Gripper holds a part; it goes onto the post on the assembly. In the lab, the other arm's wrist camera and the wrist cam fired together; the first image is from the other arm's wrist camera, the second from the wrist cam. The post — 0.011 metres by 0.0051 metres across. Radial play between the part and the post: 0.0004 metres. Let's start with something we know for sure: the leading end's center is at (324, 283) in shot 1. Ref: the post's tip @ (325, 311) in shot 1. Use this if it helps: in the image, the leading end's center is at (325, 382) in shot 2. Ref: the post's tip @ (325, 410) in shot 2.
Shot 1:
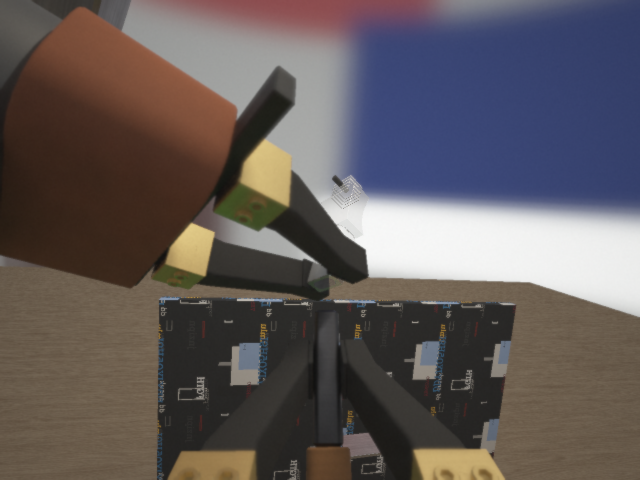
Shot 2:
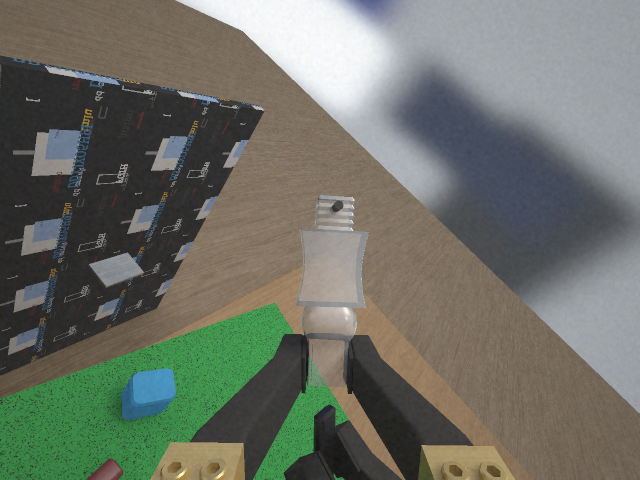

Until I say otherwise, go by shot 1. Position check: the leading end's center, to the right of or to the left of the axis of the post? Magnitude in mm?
Left, 0.4 mm
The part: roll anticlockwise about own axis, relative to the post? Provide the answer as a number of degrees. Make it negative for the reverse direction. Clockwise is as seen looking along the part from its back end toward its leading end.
-44.6
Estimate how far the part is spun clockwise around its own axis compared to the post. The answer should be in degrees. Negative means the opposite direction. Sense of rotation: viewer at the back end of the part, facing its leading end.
44.6
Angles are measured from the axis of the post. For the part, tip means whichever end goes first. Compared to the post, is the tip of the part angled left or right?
Left.
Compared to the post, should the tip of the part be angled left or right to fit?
Right.
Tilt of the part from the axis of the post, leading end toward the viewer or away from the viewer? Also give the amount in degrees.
Toward, 8.4 degrees
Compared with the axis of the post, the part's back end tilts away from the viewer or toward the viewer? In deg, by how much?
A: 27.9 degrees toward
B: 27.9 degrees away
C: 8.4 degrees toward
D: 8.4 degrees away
D
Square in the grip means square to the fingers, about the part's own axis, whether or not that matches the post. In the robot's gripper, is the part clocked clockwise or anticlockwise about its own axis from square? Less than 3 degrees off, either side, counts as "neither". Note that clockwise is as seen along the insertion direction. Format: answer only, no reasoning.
Anticlockwise
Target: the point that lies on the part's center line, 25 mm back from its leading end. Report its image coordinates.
(334, 243)
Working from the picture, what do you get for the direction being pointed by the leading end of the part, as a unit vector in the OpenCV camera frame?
[-0.21, 0.73, -0.65]
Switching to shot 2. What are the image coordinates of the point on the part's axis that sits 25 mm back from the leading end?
(328, 317)
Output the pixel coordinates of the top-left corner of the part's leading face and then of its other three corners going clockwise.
(305, 377), (342, 377), (346, 387), (307, 386)
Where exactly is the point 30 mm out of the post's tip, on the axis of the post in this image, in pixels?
(326, 342)
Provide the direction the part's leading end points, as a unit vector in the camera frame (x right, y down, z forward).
[-0.05, 1.00, -0.05]
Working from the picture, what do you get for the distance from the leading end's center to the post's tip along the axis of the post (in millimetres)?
13.3 mm
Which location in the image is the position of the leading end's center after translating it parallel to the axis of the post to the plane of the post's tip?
(324, 411)
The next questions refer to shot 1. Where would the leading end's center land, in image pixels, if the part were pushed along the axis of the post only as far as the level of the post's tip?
(325, 311)
